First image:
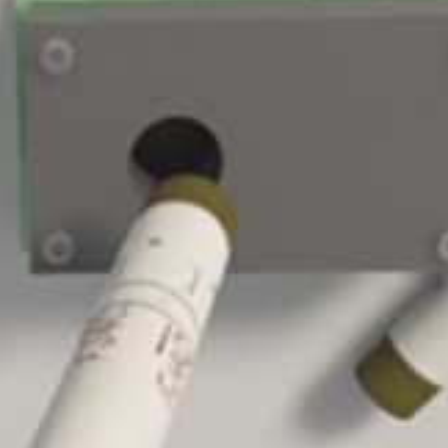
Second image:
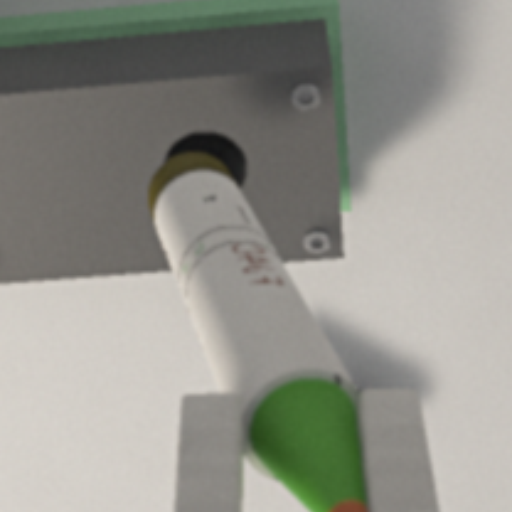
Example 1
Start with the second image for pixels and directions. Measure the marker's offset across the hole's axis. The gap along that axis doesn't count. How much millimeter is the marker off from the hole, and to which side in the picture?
2.8 mm to the left

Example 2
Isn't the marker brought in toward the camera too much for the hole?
Yes

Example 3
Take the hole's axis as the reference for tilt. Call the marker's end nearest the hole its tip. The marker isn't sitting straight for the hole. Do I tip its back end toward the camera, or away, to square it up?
Away

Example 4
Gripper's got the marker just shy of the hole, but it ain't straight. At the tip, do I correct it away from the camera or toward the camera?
Toward

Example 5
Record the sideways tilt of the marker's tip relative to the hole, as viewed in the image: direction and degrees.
Left, 11.1°

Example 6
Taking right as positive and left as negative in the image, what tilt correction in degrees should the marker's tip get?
11.1°

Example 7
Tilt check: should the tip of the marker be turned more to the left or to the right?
right
